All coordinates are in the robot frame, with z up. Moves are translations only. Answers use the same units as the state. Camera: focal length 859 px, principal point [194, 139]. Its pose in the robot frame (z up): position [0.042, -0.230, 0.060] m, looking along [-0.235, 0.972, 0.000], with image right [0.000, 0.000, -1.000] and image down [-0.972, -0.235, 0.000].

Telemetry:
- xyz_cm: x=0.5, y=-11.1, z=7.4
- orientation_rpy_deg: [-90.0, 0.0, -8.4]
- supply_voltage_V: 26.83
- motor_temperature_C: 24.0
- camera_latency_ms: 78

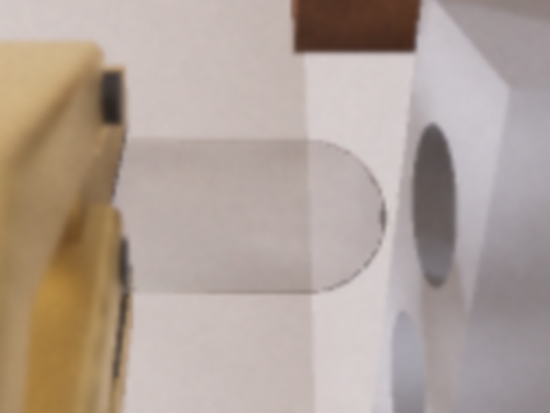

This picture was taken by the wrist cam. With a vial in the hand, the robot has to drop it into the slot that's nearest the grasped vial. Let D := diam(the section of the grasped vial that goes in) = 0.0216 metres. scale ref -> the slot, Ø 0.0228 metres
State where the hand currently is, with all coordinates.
x=0.5, y=-11.1, z=7.4
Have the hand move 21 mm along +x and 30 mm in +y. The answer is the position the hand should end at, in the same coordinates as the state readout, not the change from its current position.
x=2.6, y=-8.1, z=7.4
